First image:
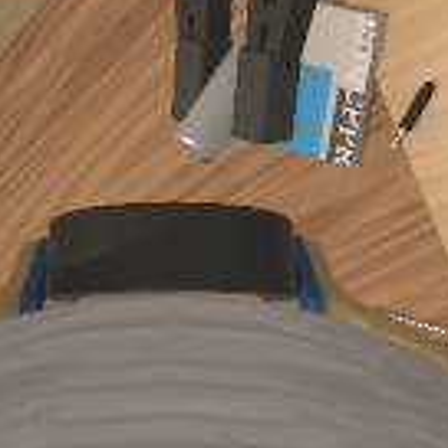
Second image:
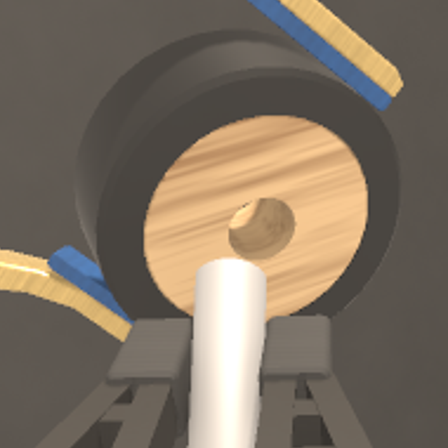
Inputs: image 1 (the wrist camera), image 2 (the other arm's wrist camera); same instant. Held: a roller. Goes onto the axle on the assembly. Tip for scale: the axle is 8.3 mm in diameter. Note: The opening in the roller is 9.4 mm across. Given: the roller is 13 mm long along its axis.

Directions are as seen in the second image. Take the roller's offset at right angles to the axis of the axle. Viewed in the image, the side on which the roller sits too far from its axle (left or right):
Right
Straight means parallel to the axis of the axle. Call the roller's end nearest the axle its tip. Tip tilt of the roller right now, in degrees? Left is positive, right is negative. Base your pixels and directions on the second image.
-20°
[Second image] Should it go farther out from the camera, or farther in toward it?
Farther in toward the camera, 7.2 mm.
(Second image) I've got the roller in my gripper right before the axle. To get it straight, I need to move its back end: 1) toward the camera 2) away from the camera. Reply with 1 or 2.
1
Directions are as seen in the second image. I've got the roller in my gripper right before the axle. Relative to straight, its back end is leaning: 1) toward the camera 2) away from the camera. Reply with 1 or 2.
2
